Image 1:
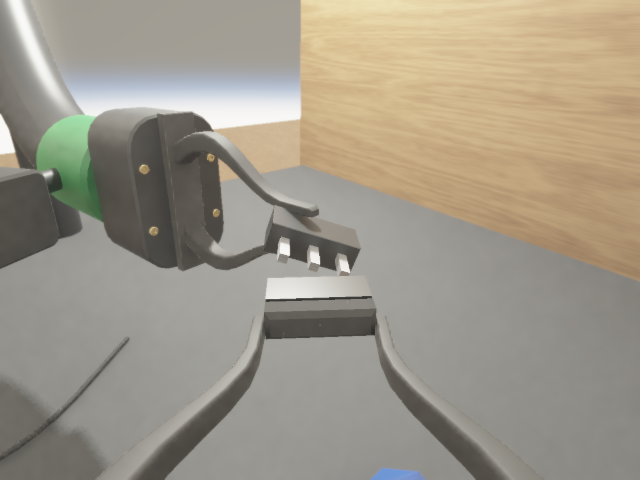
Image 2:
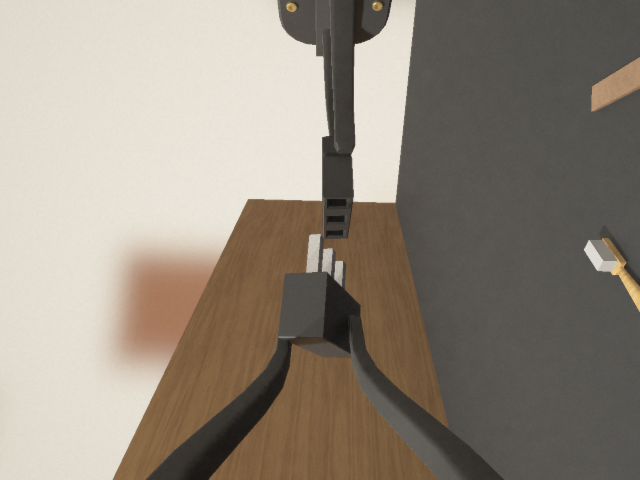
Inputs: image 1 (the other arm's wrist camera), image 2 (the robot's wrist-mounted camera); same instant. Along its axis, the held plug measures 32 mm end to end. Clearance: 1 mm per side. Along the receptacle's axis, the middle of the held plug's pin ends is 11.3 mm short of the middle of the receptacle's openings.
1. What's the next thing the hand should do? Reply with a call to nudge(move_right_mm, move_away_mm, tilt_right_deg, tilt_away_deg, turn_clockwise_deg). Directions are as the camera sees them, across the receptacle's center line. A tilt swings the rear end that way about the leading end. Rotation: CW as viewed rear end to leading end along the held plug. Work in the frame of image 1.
nudge(0.1, 2.9, -1, 5, 19)

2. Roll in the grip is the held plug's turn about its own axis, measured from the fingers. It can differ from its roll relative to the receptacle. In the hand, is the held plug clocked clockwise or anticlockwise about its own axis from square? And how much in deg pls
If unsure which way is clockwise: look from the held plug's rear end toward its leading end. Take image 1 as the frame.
19° anticlockwise

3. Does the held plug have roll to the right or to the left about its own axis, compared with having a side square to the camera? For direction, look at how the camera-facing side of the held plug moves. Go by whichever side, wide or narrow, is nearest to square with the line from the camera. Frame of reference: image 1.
Right
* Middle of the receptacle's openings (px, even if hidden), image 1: (316, 288)
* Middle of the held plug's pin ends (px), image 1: (314, 267)
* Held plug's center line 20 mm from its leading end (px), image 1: (311, 242)
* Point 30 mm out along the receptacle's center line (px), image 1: (312, 253)
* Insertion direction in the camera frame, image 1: [0.06, 0.37, -0.93]
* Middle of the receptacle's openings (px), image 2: (336, 220)
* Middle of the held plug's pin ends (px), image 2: (329, 250)
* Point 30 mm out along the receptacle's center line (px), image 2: (339, 305)
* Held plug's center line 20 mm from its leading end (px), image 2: (325, 309)
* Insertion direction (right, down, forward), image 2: [-0.01, -0.92, 0.39]
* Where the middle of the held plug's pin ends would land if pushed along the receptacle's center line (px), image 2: (328, 219)
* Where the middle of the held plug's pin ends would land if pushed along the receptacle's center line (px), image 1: (315, 281)

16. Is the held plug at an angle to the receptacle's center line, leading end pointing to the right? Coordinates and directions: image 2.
Yes

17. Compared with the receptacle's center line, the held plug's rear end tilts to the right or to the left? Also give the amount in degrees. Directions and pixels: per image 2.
5° left

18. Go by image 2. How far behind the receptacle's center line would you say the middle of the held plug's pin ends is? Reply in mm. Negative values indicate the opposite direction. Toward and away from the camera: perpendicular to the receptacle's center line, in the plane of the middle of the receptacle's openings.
-0.5
